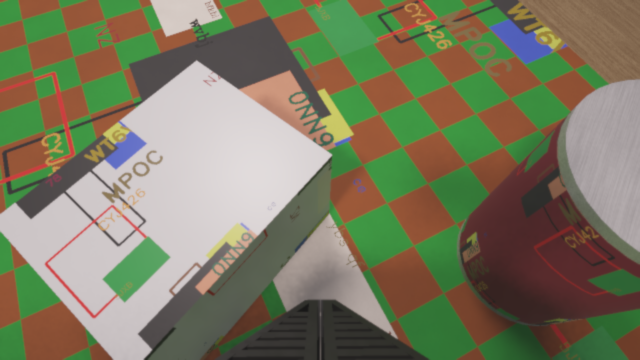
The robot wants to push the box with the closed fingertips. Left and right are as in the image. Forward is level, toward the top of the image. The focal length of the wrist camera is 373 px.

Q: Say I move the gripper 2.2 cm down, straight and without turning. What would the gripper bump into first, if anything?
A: Nothing

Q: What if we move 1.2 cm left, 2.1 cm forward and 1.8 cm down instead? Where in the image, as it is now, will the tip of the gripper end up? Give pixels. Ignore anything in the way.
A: (294, 273)

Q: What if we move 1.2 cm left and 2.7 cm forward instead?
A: (290, 248)
